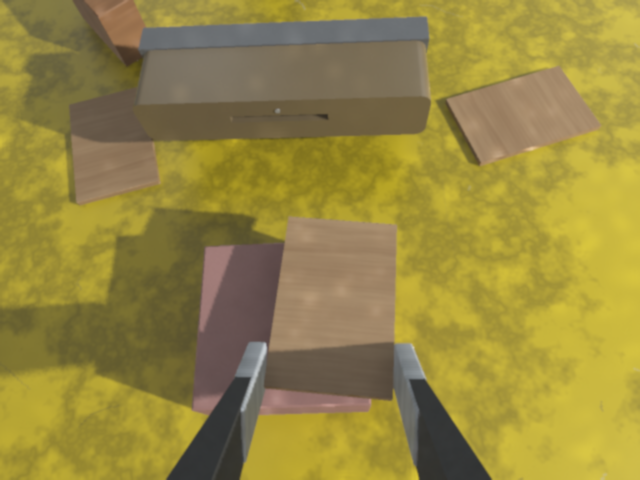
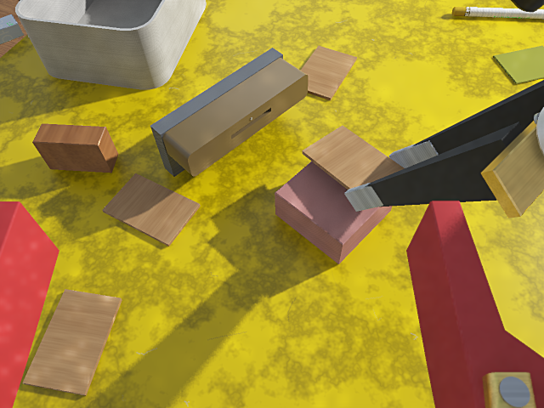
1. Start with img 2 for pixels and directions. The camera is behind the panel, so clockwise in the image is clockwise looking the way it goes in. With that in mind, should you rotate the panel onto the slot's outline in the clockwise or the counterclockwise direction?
Rotate it in the counterclockwise direction.
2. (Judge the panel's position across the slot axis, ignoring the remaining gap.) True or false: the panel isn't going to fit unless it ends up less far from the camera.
True
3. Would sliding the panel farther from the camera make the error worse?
Yes
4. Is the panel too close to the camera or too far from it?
Too far
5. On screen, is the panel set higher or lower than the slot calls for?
higher
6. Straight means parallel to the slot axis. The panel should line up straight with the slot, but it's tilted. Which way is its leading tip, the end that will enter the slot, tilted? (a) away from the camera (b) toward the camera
a
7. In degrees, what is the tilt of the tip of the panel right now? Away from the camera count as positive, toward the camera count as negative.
+6.7°
